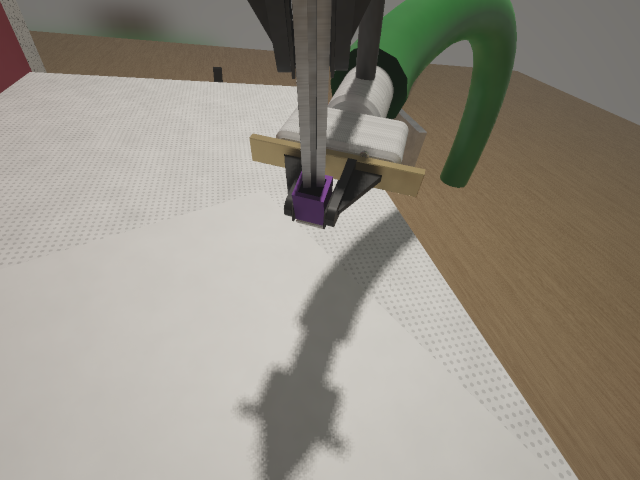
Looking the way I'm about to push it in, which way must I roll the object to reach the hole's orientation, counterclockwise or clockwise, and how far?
Clockwise, 22°.
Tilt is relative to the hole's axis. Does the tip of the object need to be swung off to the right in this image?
Yes.
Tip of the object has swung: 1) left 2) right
1
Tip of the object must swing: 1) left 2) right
2
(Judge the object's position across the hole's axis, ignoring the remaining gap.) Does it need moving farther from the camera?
No.
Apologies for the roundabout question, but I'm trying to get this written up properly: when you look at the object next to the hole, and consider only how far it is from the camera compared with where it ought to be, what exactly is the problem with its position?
It's too far from the camera
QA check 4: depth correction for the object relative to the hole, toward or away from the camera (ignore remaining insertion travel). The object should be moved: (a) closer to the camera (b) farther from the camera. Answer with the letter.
a
